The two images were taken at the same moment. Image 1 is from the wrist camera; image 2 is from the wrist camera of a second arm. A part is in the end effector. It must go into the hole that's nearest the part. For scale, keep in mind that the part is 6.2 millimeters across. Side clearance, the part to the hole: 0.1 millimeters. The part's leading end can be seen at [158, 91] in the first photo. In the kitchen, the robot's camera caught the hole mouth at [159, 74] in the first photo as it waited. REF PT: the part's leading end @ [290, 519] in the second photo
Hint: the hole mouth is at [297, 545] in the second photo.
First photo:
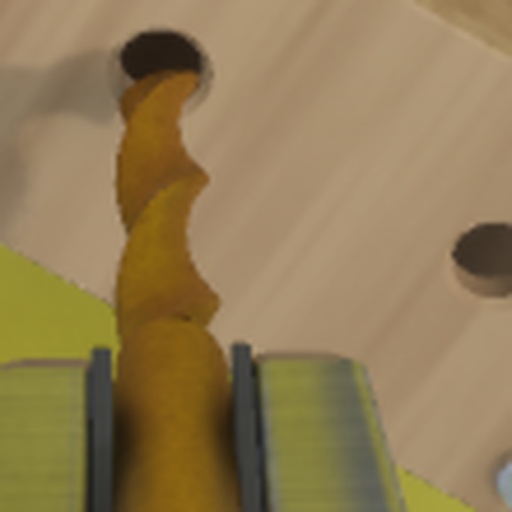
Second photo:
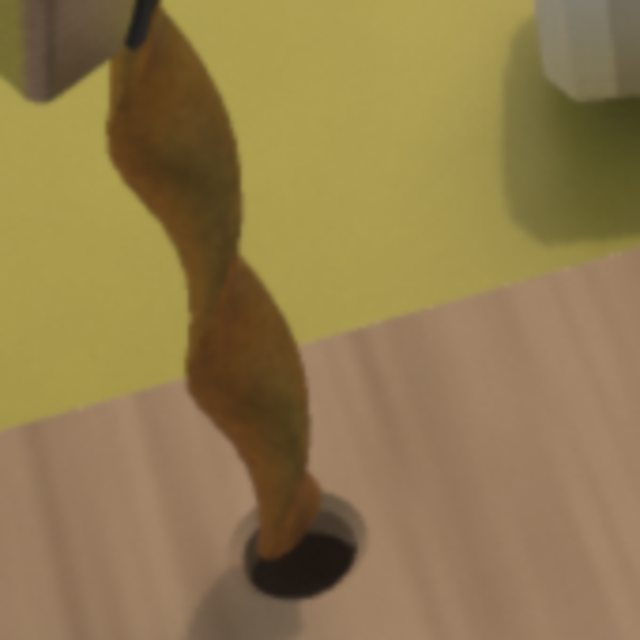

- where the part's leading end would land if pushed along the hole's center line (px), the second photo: [297, 545]
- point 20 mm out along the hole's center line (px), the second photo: [234, 306]
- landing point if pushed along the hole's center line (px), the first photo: [159, 73]
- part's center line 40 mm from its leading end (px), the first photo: [172, 410]
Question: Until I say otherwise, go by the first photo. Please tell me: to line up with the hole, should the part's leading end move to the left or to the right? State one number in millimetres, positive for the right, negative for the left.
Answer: 0.0
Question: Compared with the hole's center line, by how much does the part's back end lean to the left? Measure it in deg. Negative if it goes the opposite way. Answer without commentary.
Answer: -3
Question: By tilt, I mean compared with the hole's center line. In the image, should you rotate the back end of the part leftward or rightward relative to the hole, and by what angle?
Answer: Leftward, 3°
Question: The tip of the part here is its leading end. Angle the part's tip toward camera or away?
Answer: toward
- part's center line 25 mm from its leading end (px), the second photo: [177, 162]
